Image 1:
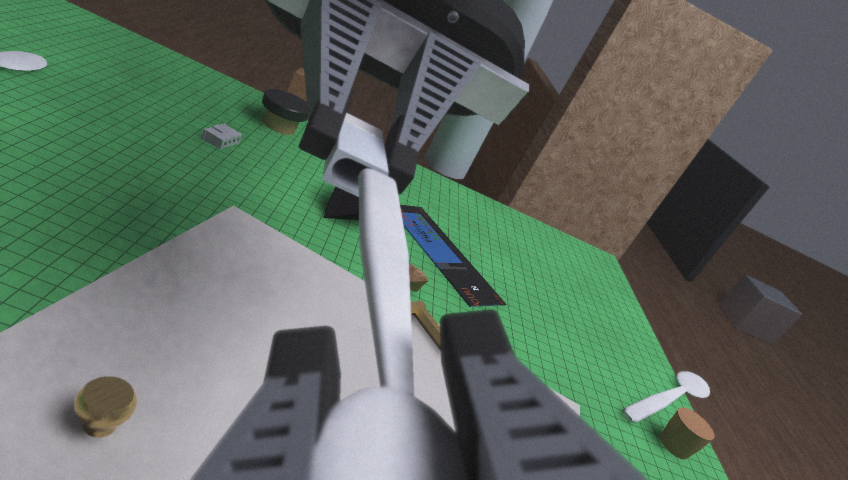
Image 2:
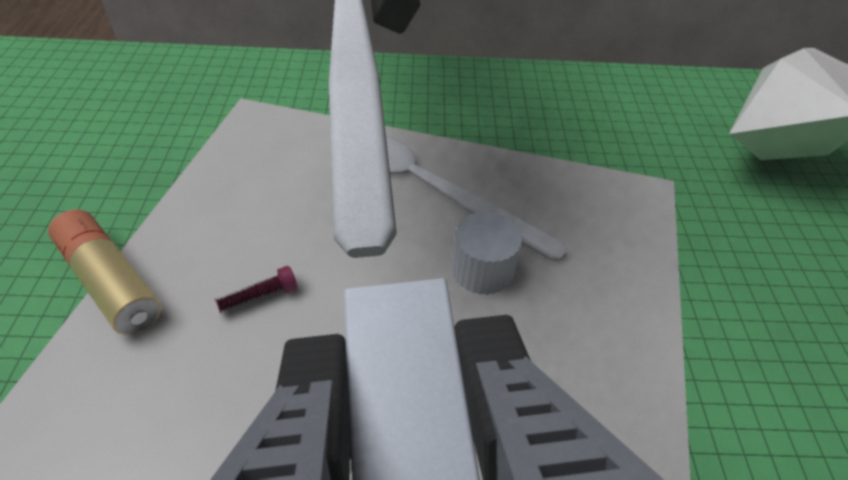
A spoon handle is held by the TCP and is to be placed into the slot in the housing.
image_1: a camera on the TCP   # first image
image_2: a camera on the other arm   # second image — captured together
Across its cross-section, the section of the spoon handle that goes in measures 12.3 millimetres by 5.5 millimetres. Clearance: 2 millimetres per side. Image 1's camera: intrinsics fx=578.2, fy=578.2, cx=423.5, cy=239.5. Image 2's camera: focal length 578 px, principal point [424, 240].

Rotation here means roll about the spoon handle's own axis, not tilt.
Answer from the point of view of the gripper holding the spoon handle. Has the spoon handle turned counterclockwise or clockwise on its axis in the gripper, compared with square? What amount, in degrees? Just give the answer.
Clockwise, 30°
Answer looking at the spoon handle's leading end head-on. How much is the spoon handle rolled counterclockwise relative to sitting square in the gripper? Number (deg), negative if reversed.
30
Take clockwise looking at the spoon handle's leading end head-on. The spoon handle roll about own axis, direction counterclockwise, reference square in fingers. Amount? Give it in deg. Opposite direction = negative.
30
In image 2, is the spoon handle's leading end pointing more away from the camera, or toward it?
Toward
